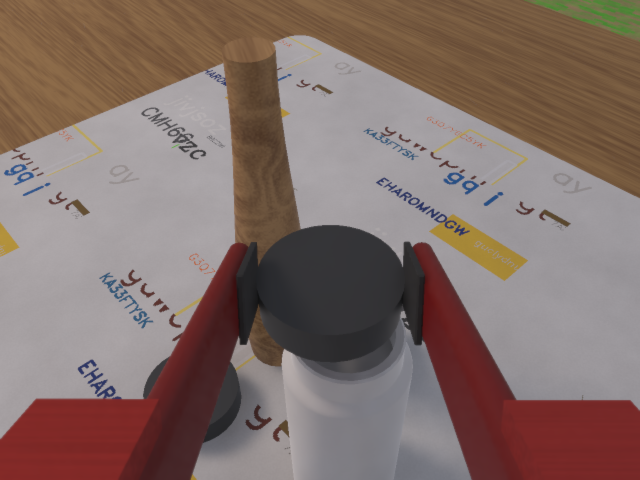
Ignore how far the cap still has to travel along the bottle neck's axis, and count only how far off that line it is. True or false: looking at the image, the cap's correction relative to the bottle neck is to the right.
True
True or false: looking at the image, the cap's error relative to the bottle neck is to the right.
False
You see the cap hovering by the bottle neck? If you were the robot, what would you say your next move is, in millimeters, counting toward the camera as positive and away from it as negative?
+2.5 mm
